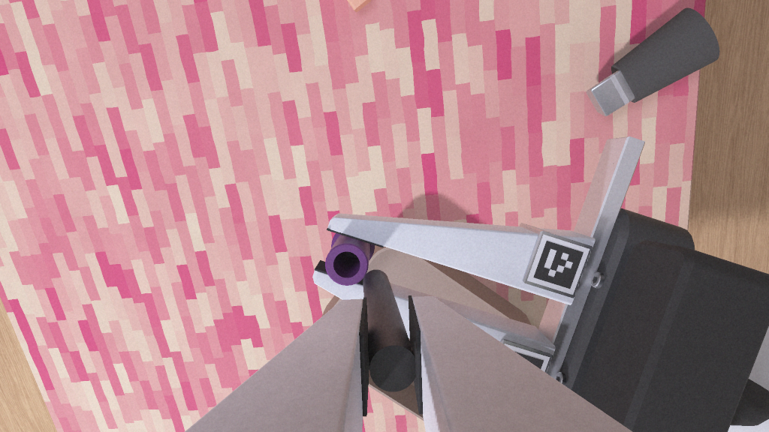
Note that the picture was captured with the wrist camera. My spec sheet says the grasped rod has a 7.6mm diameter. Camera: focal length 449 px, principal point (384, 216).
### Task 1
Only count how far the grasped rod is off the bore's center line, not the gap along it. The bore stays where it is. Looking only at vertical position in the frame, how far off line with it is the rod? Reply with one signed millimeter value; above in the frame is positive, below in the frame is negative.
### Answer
-5.1 mm
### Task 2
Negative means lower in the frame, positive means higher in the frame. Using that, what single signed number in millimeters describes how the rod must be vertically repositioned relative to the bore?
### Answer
+5.1 mm
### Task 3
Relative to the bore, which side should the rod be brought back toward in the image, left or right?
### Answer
Left
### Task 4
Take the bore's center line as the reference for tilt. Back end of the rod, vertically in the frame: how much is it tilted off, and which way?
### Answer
2°, up
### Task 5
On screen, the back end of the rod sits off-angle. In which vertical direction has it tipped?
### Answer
Up
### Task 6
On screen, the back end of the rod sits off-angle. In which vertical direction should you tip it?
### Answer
Down
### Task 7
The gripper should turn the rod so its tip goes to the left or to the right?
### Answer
So the tip goes to the right.
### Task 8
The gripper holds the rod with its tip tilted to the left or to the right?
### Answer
The tip is tilted to the left.
